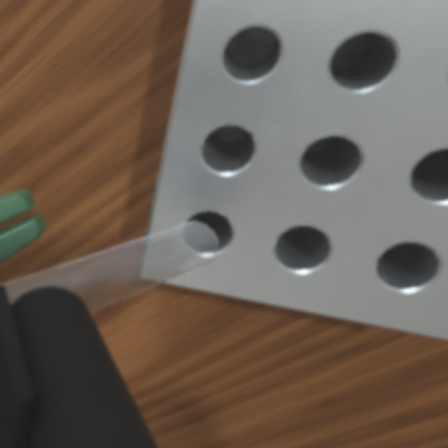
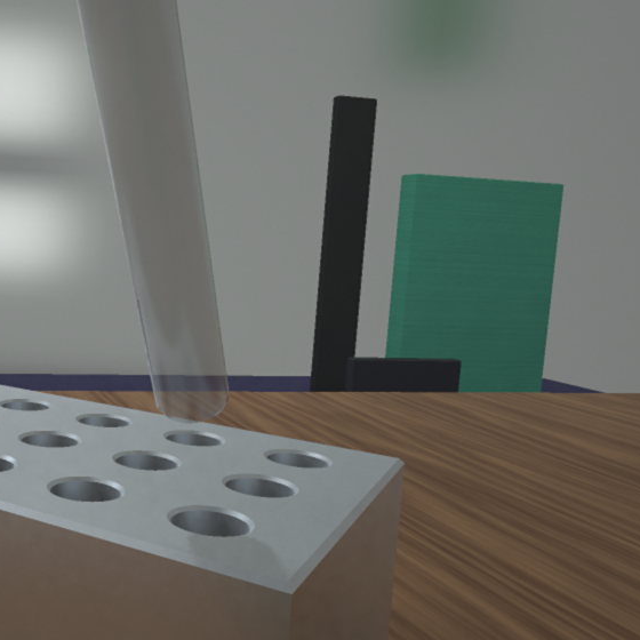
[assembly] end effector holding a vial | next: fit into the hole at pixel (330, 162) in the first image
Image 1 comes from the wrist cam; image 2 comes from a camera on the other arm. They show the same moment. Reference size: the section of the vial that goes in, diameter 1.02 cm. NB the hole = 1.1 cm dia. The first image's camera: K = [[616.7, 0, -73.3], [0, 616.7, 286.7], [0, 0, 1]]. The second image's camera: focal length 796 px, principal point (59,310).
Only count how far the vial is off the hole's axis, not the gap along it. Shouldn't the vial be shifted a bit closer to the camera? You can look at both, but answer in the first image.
Yes
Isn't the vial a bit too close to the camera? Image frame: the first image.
No
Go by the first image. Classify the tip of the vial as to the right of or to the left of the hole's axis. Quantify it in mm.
Left, 26 mm
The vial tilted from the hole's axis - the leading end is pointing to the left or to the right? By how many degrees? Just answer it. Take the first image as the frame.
Right, 28.5 degrees
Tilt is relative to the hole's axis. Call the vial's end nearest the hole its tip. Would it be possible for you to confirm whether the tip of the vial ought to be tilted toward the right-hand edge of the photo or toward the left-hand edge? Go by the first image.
It ought to be tilted toward the left-hand edge.
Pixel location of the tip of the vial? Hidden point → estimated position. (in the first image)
(198,243)
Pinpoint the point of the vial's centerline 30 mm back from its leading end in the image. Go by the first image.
(108,276)
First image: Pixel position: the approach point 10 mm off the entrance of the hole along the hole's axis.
(335,173)
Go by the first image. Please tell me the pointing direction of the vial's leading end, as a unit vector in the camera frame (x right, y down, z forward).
[0.82, -0.25, 0.52]
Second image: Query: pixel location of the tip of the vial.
(192,401)
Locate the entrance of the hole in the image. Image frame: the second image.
(146,460)
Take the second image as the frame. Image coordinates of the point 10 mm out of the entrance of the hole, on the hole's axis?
(149,404)
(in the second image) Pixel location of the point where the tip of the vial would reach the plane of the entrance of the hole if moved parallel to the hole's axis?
(185,517)
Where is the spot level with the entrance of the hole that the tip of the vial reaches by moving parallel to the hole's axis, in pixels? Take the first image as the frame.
(203,220)
